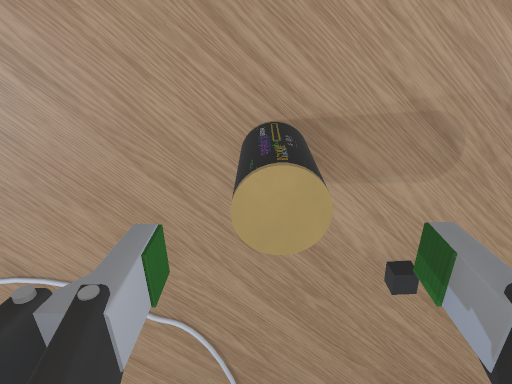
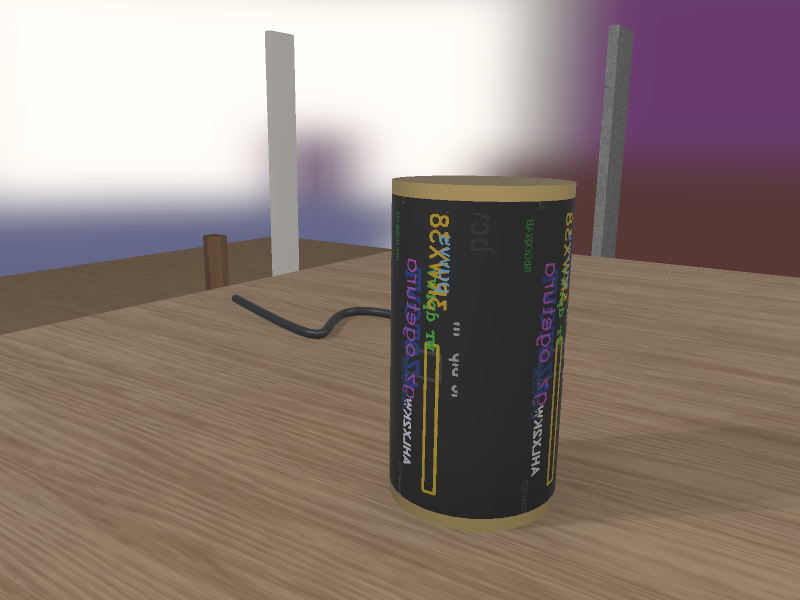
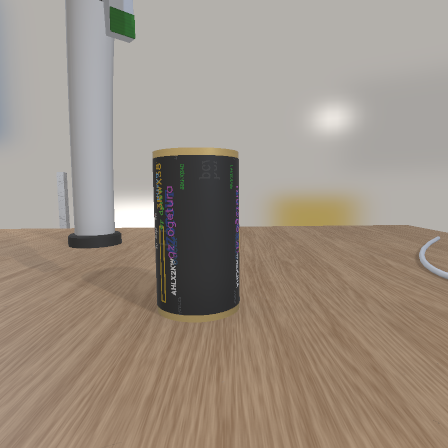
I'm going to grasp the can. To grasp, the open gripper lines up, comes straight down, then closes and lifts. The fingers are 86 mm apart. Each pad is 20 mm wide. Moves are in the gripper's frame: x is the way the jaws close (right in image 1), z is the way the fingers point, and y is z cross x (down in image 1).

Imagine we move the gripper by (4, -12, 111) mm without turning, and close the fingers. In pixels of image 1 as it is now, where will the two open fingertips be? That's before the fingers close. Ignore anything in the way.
(216, 132) and (350, 130)

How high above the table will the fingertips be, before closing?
101 mm

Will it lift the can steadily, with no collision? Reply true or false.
false

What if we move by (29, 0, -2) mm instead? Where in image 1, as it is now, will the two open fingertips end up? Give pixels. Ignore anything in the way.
(251, 252) and (510, 250)

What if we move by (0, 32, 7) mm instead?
(181, 304) and (394, 304)
